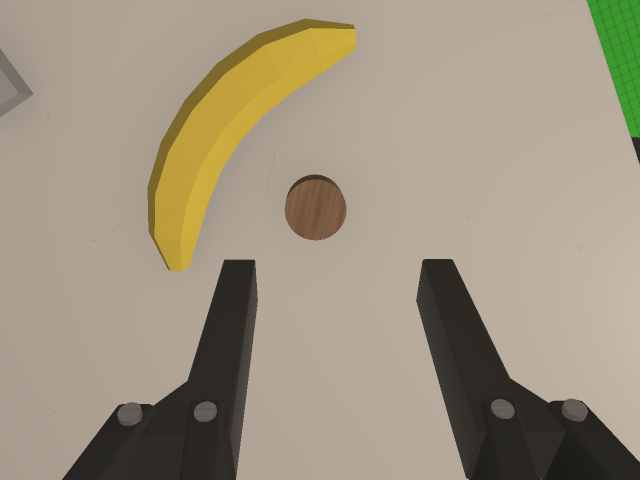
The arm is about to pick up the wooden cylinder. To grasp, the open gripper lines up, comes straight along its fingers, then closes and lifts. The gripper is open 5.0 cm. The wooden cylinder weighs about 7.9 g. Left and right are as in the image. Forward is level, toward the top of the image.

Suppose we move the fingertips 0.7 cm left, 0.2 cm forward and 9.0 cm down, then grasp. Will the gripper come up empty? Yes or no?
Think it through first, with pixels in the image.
Open fingertips: [260, 216] and [364, 217]
Their height above the table: 1.4 cm
Way in: clear.
The fingers overlap it by 0.9 cm from their tips.
Width at the pads: 2.8 cm
Once gripped, the pads press on it head-on.
Weight: about 7.9 g
Center of mass: [315, 206]
The pads can hold that.
Answer: No

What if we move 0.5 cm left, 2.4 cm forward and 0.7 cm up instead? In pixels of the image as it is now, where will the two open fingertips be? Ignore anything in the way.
[232, 209] and [409, 209]

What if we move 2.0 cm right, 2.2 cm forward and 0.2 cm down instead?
[322, 209] and [487, 209]
